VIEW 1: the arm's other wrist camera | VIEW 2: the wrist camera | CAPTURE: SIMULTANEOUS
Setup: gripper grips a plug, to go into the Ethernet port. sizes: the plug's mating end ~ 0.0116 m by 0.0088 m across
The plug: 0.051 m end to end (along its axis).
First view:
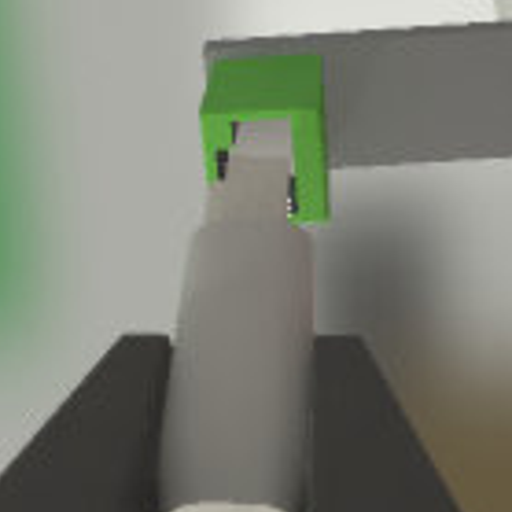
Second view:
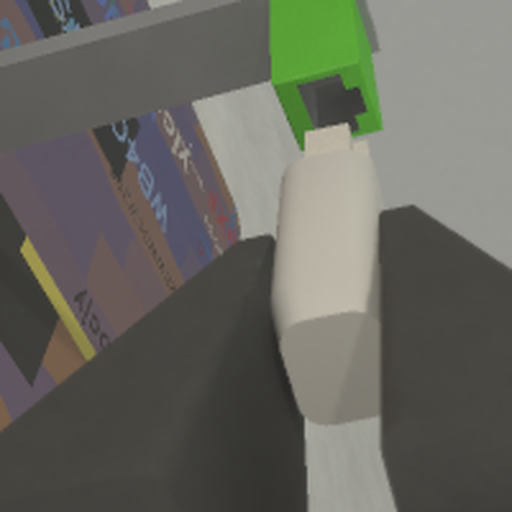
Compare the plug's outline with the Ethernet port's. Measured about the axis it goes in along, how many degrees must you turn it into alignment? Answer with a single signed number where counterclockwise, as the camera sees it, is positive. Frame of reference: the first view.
+4 degrees

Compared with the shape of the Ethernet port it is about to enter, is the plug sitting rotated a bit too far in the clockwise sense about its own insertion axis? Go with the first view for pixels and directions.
Yes

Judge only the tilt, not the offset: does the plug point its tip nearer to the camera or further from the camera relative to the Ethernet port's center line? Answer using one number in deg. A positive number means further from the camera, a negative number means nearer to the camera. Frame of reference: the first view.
-16

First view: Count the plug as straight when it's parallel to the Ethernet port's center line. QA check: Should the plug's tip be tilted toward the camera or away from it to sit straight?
The tip should be tilted 16° away from the camera.
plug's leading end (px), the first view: (260, 197)
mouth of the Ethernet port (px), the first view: (265, 168)
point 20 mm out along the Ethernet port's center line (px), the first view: (257, 228)
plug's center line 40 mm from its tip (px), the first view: (239, 459)
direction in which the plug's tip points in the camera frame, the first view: [0.00, -0.67, 0.75]
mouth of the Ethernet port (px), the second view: (329, 108)
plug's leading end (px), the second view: (335, 160)
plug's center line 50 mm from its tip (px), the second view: (340, 361)
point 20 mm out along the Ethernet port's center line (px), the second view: (337, 192)
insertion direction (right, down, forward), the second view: [-0.12, -0.69, 0.71]
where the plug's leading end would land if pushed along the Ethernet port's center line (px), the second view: (330, 111)
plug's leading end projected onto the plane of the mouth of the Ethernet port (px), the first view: (264, 163)
